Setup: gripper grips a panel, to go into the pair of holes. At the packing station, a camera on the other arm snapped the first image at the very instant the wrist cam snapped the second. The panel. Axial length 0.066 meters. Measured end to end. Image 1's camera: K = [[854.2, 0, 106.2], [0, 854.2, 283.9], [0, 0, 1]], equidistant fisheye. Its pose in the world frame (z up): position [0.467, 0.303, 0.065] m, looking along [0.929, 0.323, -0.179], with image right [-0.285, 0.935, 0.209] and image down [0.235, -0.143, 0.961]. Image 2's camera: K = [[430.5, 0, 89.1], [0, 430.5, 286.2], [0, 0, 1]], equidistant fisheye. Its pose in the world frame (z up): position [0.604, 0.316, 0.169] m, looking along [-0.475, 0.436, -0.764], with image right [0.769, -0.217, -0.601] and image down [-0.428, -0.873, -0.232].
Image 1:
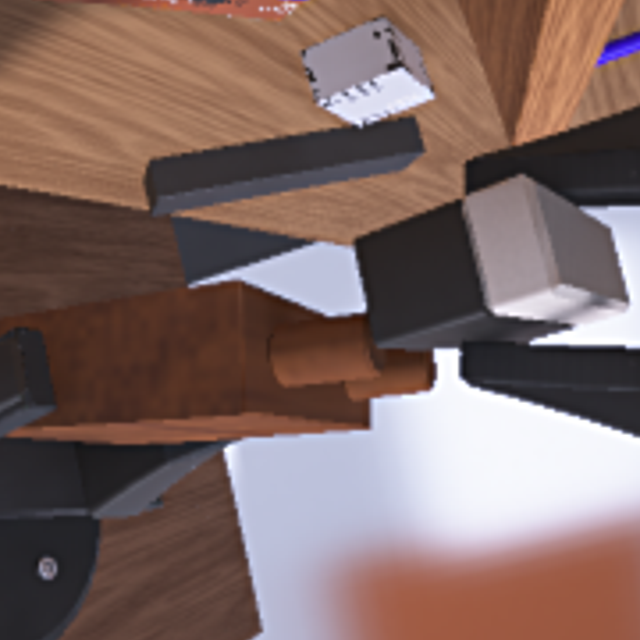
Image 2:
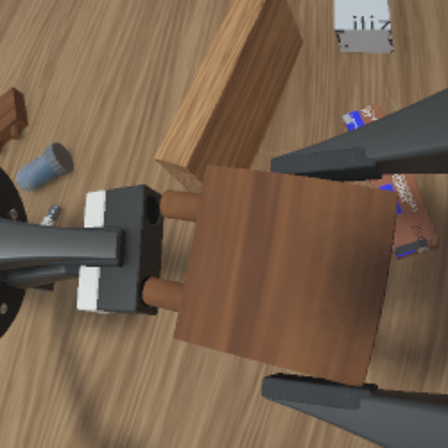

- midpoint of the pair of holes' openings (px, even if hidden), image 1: (432, 302)
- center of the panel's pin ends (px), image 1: (406, 355)
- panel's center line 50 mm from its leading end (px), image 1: (118, 385)
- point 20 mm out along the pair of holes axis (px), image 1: (316, 338)
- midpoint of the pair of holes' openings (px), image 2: (151, 250)
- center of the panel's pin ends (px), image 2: (156, 246)
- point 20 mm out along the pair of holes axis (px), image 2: (209, 247)
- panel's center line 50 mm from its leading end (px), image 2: (325, 279)
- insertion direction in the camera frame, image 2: [-0.78, 0.00, 0.63]
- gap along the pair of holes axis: 5.4 mm
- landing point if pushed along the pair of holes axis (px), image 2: (141, 247)
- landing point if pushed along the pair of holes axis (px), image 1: (440, 345)
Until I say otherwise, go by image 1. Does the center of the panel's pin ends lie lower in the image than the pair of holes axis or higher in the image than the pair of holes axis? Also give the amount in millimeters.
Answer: lower, 6.1 mm
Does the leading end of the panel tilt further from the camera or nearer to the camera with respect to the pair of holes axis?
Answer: further
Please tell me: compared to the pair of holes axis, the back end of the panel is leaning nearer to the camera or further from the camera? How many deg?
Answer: nearer, 9 degrees
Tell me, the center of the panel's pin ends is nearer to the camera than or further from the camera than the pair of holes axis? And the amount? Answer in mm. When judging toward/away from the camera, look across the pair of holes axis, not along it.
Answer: nearer, 1.4 mm
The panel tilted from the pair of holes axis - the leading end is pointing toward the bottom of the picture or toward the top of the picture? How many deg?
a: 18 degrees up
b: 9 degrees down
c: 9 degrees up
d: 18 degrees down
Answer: b
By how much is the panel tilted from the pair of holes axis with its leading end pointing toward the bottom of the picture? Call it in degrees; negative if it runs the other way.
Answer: 9
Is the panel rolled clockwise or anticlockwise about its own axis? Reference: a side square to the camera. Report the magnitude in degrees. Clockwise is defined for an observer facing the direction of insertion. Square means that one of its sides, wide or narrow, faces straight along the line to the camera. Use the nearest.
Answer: anticlockwise, 8 degrees
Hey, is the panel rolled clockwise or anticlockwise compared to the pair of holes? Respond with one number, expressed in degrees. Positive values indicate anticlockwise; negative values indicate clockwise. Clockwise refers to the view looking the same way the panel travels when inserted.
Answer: 4
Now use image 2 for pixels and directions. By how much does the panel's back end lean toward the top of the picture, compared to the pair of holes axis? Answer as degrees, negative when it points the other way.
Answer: -12
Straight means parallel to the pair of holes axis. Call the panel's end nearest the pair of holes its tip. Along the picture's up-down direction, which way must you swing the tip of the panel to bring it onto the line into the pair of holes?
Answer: Downward
